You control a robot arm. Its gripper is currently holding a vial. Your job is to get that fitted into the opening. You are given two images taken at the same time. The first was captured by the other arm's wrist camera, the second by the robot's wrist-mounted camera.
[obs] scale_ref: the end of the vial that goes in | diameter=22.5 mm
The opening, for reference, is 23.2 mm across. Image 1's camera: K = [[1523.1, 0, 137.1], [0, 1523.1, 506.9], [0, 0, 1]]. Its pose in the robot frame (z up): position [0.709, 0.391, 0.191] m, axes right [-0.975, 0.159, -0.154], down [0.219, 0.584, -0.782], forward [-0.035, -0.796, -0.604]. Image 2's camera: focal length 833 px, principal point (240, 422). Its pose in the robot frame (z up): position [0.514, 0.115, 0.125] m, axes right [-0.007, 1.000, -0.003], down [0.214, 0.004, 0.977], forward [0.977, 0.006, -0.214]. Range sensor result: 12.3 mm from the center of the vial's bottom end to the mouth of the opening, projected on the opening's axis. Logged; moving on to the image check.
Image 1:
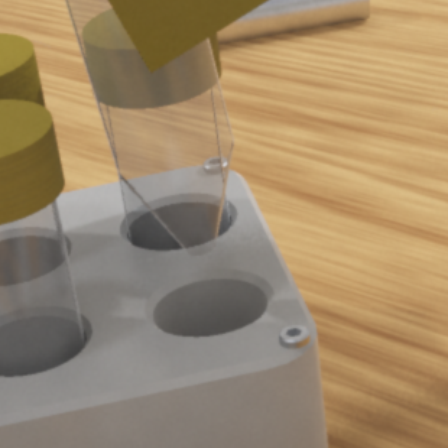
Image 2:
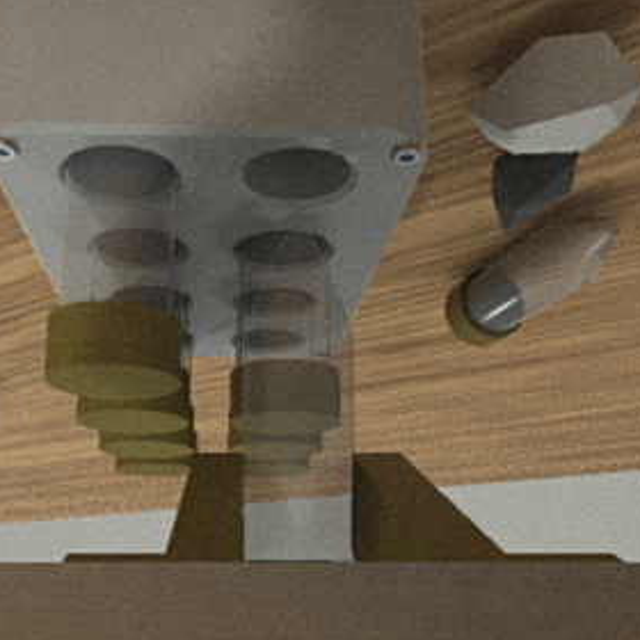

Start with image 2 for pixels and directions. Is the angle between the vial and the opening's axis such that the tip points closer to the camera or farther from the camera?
Closer
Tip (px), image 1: (201, 248)
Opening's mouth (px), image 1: (209, 301)
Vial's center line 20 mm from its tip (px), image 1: (175, 156)
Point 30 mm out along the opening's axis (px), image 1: (189, 163)
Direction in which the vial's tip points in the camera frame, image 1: [0.26, 0.75, 0.60]
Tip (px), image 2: (298, 234)
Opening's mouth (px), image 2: (296, 180)
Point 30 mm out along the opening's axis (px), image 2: (297, 315)
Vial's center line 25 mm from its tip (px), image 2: (298, 352)
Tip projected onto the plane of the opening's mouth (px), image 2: (297, 180)
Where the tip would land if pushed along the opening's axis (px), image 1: (209, 302)
